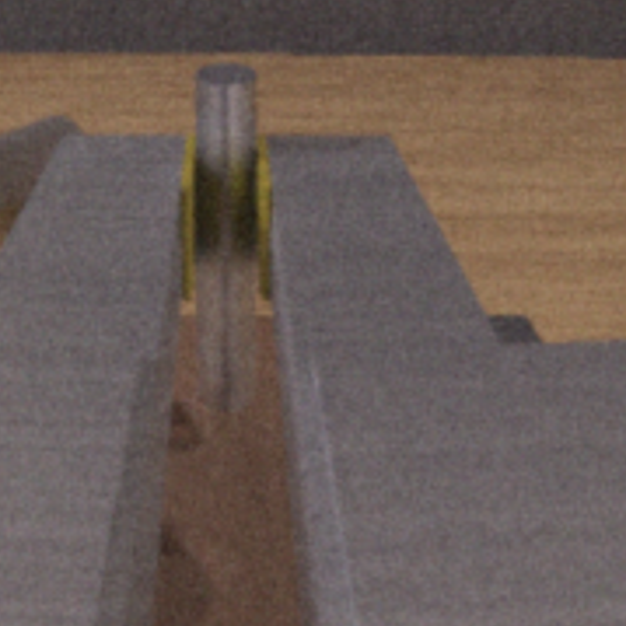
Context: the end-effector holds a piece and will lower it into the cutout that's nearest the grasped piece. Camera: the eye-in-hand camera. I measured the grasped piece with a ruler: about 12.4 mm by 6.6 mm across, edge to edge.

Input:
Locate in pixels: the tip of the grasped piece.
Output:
[226, 388]
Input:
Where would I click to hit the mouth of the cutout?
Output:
[177, 423]
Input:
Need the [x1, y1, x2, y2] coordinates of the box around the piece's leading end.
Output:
[197, 365, 255, 412]
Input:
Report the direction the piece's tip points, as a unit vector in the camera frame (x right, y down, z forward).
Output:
[0.00, 0.97, 0.23]
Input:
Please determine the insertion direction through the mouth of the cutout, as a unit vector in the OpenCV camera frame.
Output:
[0.00, 0.97, 0.23]
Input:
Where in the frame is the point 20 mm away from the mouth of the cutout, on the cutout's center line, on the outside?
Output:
[174, 267]
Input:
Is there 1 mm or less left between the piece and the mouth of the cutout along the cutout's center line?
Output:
no
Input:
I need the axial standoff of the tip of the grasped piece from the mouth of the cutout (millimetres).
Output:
6.6
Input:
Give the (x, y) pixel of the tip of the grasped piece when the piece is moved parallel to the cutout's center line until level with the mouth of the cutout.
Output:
[226, 438]
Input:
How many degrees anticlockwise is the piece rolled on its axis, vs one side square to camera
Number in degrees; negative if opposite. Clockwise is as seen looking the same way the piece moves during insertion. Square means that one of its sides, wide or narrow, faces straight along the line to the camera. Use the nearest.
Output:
0
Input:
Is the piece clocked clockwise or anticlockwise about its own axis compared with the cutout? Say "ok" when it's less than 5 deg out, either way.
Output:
ok
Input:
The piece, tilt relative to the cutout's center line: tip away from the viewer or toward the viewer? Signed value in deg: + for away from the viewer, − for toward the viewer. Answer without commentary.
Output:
0
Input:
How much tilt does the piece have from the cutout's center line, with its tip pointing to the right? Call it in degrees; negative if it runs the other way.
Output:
0
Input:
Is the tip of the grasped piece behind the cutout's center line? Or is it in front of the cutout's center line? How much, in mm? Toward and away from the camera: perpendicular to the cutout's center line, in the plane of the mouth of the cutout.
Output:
3.8 mm in front
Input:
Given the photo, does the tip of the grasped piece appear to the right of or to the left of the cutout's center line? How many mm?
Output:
5.7 mm right
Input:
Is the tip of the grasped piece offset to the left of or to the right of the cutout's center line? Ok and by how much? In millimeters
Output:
5.7 mm right
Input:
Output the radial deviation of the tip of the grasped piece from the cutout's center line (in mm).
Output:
6.8
